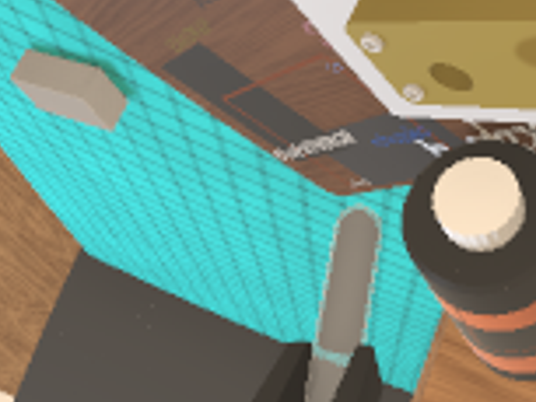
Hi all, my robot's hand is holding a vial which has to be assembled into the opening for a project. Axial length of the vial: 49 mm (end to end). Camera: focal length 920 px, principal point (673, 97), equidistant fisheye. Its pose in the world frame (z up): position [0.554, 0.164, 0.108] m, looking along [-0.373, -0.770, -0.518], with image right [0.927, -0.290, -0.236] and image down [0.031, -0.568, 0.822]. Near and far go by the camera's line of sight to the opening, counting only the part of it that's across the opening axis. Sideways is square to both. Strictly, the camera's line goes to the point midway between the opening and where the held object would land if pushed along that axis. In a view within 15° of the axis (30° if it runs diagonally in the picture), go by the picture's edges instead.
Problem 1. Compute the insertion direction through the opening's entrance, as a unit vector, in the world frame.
[0.00, 0.00, -1.00]

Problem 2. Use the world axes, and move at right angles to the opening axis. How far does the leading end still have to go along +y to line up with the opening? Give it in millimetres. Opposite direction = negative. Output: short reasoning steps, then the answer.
Move right ≈ 5.7 mm, along [0.74, -0.67, 0.00]
Move farther from the camera ≈ -5.4 mm, along [-0.67, -0.74, 0.00]
y: 5.7 × -0.67 + -5.4 × -0.74 = 0.2 mm
Answer: 0.2

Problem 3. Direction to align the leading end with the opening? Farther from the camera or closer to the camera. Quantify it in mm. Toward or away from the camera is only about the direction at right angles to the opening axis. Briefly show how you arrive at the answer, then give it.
Leading end at (362, 208), opening at (451, 77)
Gap along the axis ≈ 29.9 mm
Pushed straight in, it lands at (419, 77)
Its miss has a component of 12.6 px farther from the camera
Scale that way ≈ 2.32 px/mm
Offset = 12.6 / 2.32 = 5.4 mm
Answer: Closer, 5.4 mm

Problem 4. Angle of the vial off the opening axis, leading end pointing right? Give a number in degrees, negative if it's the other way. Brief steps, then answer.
Leading end at (362, 208)
30 mm back along its center line: (336, 360)
If it were straight, that would be at (303, 355)
The difference has a component of 32.9 px right
At about 5.72 px/mm, that's 32.9 / 5.72 = 5.8 mm
Its back end leans asin(5.8 / 30) = 11° that way, so its leading end points left
Answer: -11

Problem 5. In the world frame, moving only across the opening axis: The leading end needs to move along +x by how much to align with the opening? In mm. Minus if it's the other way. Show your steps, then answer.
Move right ≈ 5.7 mm, along [0.74, -0.67, 0.00]
Move farther from the camera ≈ -5.4 mm, along [-0.67, -0.74, 0.00]
x: 5.7 × 0.74 + -5.4 × -0.67 = 7.8 mm
Answer: 7.8

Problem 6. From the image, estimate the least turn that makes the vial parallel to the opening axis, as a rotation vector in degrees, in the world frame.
[-1, -14, 0]

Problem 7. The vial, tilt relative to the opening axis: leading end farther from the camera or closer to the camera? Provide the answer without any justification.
Farther

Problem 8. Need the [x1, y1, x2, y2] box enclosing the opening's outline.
[429, 63, 473, 91]

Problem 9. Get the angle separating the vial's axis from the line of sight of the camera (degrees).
64°

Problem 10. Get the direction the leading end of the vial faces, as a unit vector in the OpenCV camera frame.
[0.00, -0.82, 0.58]

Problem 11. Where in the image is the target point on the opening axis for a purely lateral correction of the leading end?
(394, 212)
